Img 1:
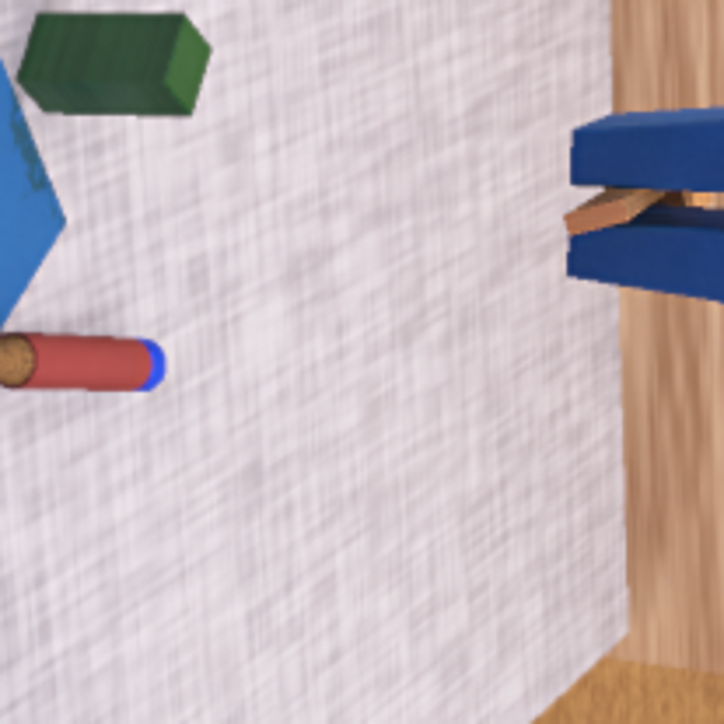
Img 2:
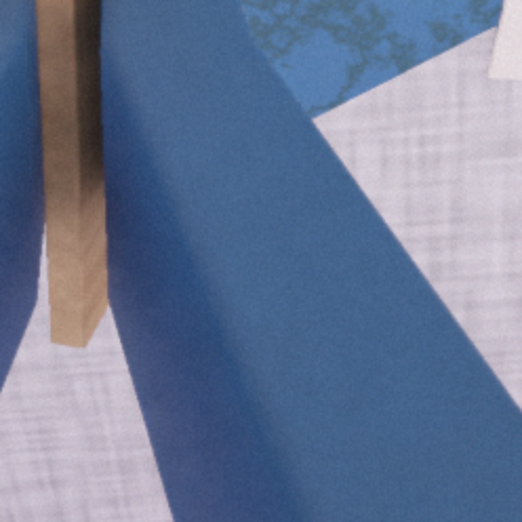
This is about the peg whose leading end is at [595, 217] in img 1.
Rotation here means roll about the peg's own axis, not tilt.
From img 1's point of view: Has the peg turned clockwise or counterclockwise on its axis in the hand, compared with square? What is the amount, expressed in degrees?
Counterclockwise, 18 degrees
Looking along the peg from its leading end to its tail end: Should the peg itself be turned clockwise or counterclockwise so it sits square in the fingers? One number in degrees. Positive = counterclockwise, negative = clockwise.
-18
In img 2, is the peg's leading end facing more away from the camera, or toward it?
Away
